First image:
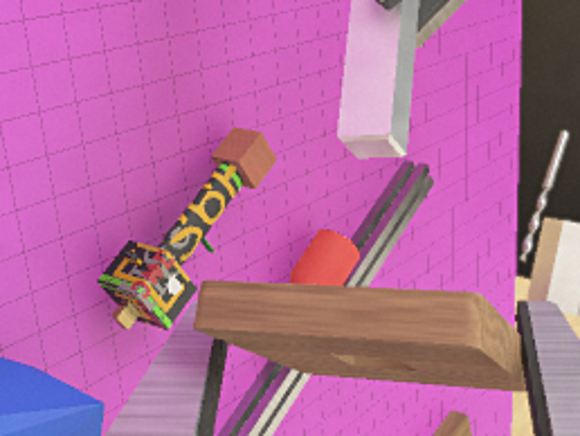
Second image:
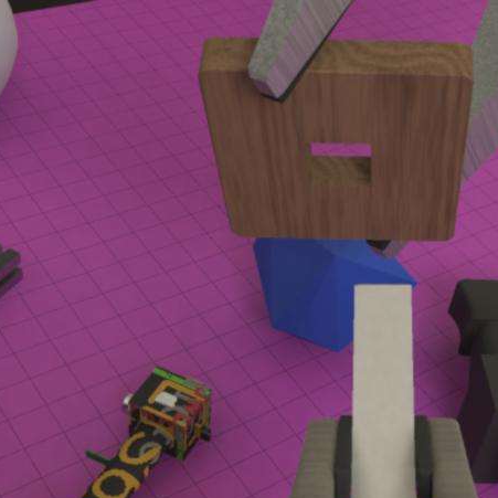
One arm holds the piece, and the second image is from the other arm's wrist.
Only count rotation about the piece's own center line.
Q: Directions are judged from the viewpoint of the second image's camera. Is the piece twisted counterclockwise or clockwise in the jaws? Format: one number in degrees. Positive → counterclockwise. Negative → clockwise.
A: -19
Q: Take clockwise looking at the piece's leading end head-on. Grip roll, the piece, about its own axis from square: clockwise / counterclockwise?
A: clockwise
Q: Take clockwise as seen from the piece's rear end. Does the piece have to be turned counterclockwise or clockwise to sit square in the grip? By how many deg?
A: 19 degrees clockwise
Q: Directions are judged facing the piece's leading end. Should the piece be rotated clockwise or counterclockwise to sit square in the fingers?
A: counterclockwise
